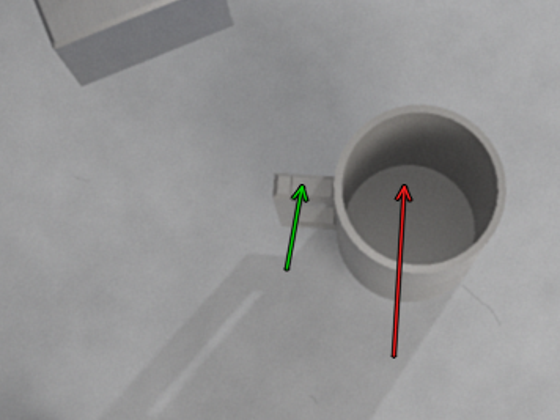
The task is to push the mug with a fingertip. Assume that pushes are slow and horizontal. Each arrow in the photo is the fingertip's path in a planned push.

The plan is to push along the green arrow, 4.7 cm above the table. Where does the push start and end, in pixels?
From (286, 269) to (302, 186)

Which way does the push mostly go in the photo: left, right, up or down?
up

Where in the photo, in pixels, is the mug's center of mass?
(400, 213)

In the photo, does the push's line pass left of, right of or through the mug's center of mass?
Left of it

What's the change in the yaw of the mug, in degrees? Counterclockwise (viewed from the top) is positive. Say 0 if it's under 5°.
-33
